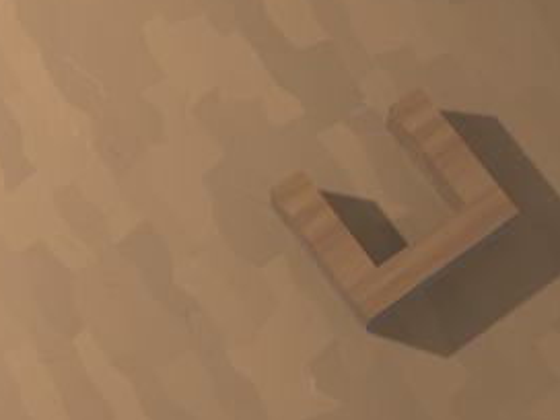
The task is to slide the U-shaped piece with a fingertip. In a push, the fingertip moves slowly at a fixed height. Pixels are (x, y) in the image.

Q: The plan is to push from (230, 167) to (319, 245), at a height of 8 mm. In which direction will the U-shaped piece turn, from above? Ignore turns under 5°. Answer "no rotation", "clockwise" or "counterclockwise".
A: counterclockwise
